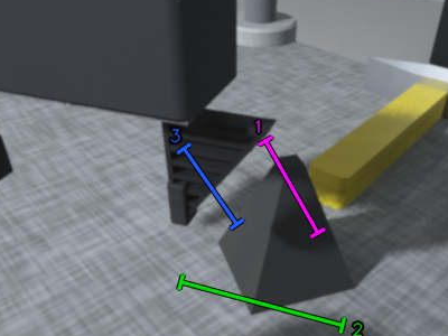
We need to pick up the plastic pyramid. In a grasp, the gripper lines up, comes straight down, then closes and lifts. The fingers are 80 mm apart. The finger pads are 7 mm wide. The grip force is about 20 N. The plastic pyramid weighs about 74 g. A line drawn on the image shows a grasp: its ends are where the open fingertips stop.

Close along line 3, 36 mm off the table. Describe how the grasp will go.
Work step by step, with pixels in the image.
Open fingertips: (183, 148) and (236, 224)
Way in: clear.
Between the pads: nothing. They close 9 mm to the side of it.
Answer: The fingers miss it, and close on air.
